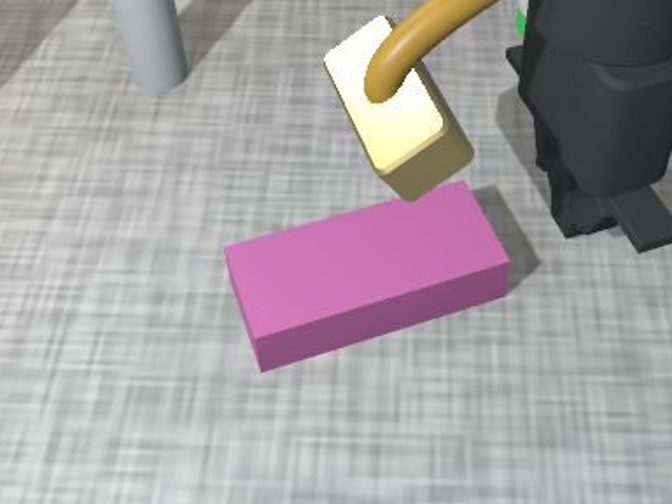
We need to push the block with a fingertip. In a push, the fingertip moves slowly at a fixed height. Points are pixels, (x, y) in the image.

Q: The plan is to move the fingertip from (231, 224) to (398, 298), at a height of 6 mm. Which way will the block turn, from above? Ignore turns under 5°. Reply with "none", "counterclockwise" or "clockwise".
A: counterclockwise
